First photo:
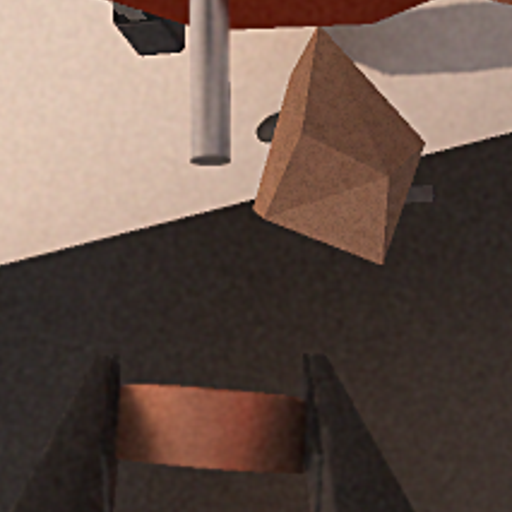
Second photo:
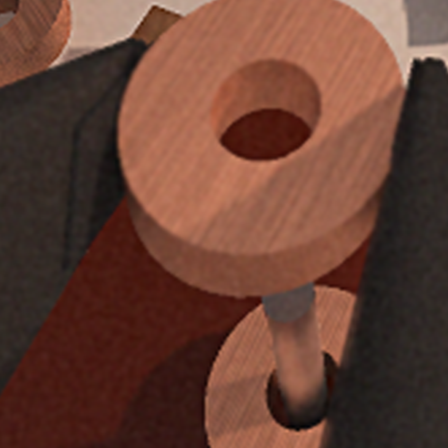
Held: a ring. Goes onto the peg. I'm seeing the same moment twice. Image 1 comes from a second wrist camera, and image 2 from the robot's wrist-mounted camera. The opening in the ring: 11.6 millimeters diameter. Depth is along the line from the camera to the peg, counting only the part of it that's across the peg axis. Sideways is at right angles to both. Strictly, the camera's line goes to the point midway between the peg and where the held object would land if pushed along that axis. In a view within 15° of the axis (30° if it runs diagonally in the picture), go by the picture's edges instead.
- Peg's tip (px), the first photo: (210, 160)
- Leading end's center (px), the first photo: (214, 393)
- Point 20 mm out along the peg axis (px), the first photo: (211, 278)
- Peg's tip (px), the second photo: (288, 294)
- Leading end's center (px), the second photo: (265, 156)
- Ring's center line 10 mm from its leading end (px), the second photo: (266, 114)
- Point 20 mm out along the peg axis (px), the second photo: (278, 231)
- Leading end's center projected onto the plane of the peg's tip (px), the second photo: (287, 288)
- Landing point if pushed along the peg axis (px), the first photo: (212, 161)
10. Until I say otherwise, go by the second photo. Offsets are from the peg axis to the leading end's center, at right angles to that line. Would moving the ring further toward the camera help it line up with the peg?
Yes
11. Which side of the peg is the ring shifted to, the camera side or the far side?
The far side, 0.7 mm.
